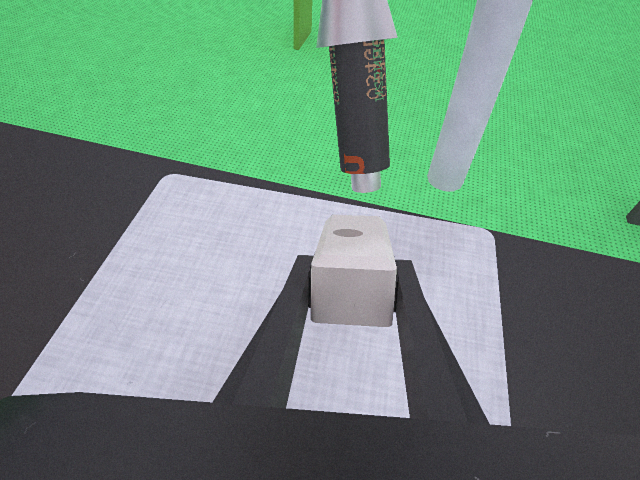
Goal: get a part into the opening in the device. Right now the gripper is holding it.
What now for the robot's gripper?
Swing the part's rear end 7° right and 9° away from the camera, pivoting on its tip. Move the part 4.3 mm left and 0.9 mm towards the camera. Then slide it straight in.
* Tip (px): (366, 188)
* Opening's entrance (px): (347, 232)
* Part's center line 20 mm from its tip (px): (360, 108)
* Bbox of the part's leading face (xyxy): [352, 183, 381, 193]
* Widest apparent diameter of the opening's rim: 30 px
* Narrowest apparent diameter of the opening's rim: 8 px
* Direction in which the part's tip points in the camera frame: [0.11, 0.90, 0.41]
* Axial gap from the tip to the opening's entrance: 12.0 mm
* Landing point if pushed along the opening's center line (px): (364, 232)
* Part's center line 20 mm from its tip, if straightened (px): (370, 107)
